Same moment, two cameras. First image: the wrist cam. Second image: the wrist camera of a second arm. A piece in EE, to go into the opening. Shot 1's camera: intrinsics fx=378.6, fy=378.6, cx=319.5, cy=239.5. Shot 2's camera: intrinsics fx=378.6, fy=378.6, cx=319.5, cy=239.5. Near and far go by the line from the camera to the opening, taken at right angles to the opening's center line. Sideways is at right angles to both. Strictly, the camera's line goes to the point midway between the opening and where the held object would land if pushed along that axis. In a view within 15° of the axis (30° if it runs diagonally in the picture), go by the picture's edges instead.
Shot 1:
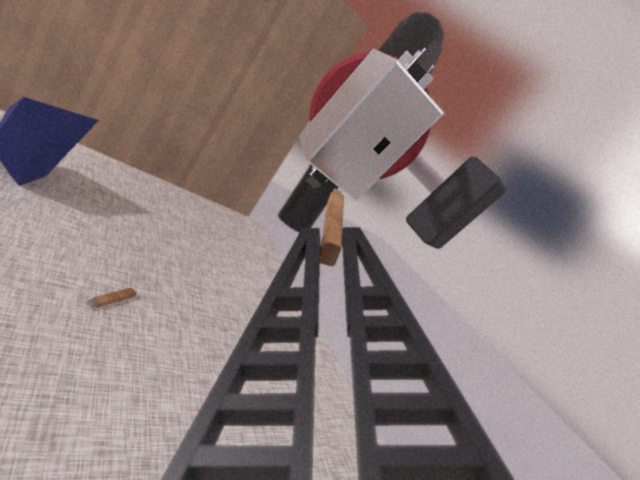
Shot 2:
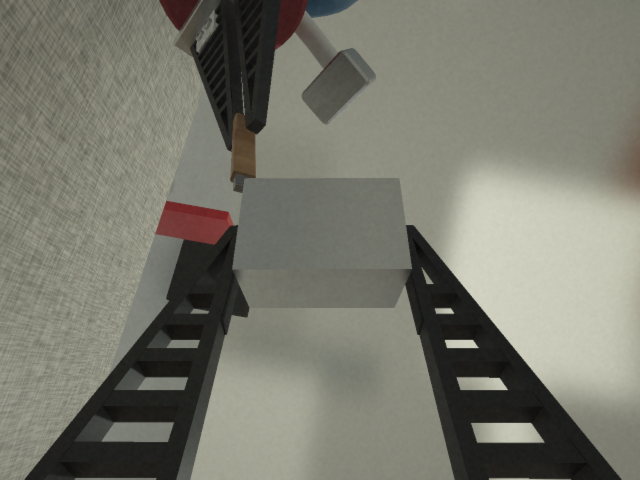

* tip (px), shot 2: (242, 189)
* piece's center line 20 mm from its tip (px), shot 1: (333, 222)
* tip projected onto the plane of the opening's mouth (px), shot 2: (241, 196)

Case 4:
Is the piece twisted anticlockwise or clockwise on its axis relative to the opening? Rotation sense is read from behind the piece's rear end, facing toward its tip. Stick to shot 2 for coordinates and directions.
anticlockwise

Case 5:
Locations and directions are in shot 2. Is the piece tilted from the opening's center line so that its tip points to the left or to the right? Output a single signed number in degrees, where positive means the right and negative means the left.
6

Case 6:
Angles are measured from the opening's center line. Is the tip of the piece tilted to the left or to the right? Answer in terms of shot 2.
The tip is tilted to the right.

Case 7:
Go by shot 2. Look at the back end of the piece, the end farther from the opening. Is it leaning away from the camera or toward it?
Away

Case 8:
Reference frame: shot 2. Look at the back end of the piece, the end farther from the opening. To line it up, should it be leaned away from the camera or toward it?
Toward it
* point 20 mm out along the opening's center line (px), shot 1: (399, 167)
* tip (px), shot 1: (335, 196)
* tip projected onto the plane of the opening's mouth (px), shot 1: (334, 192)
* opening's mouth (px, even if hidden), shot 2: (320, 195)

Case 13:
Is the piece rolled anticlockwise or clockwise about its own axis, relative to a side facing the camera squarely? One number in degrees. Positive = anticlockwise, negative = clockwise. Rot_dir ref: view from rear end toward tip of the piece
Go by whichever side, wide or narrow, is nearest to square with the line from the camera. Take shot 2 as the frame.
15

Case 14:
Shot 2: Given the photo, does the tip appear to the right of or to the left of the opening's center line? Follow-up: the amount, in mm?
left, 23.0 mm

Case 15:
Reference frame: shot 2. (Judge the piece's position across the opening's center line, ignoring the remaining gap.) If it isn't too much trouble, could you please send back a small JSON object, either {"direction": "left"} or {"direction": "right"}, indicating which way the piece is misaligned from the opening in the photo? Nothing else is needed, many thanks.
{"direction": "left"}
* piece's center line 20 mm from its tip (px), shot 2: (243, 150)

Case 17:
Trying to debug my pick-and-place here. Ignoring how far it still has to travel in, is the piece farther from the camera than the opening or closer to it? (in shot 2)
Farther
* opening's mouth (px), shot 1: (381, 145)
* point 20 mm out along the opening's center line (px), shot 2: (320, 146)
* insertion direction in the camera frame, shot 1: [-0.14, -0.54, 0.83]

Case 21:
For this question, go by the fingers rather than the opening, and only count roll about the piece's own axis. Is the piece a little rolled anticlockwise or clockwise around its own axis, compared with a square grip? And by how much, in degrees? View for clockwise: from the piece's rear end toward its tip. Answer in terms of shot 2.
clockwise, 18 deg
